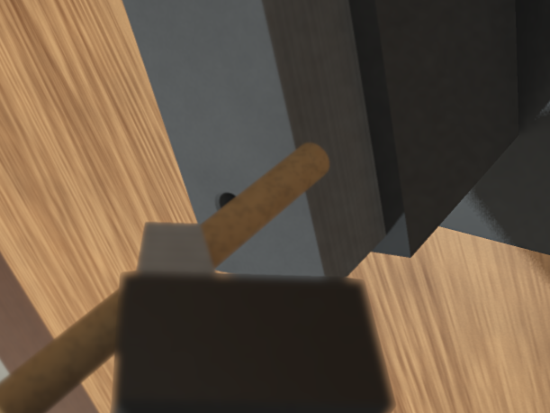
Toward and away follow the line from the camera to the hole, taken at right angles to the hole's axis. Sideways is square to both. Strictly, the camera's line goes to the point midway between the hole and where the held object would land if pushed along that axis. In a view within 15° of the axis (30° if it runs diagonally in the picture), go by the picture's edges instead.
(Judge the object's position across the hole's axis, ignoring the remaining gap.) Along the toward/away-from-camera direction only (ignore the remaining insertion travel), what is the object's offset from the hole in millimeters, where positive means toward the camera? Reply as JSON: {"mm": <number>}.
{"mm": 30}
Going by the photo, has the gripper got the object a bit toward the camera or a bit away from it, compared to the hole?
A bit toward the camera, 30 mm.
